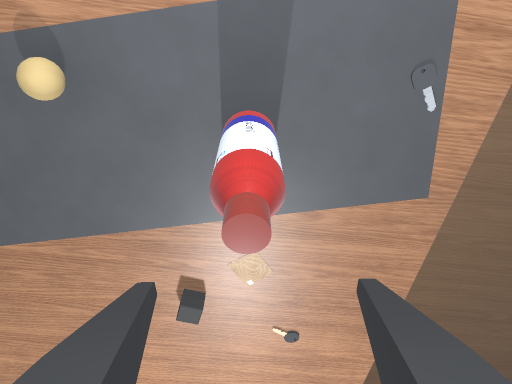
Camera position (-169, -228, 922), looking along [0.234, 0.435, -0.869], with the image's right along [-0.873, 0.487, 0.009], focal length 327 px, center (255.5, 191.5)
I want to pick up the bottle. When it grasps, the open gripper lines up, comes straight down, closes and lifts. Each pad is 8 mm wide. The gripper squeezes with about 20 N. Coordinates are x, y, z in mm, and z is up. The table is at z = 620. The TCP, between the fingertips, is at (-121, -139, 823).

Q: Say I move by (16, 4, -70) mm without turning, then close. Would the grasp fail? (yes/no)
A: no

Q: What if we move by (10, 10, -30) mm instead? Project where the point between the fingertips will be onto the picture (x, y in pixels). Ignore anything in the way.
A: (247, 261)

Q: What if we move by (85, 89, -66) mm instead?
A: (215, 335)

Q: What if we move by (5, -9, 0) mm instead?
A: (234, 276)

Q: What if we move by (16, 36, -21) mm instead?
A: (263, 309)

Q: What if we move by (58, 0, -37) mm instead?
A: (165, 274)

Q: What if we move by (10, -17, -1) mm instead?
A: (214, 266)

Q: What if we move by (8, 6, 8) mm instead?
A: (247, 316)

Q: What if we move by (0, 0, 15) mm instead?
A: (257, 315)
